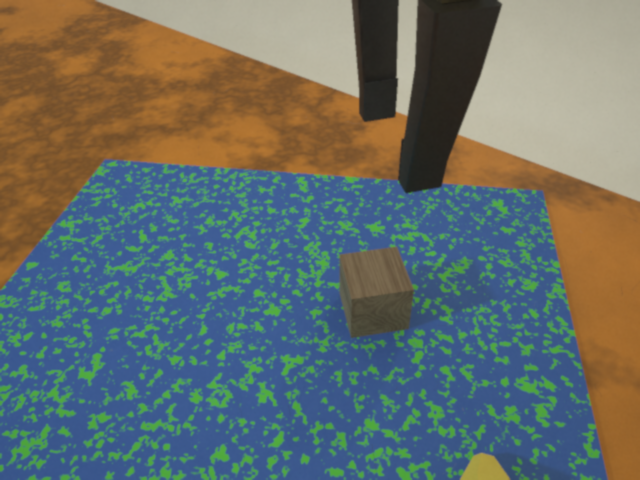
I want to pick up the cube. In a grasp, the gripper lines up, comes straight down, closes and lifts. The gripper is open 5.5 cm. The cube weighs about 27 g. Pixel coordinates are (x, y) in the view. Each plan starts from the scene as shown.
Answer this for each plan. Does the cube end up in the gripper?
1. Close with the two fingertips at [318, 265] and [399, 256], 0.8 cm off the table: No.
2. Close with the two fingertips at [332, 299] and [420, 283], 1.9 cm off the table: Yes.
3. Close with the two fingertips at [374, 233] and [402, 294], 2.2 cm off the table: No.
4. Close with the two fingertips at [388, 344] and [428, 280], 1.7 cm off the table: No.
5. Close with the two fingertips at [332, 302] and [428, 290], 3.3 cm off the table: Yes.
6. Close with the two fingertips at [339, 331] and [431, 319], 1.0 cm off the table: Yes.
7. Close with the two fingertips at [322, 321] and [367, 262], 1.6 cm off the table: No.
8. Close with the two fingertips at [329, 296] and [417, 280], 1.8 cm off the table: Yes.
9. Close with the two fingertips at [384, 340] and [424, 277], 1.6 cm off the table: No.
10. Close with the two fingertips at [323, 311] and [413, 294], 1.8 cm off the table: Yes.
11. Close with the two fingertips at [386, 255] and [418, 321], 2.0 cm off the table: Yes.
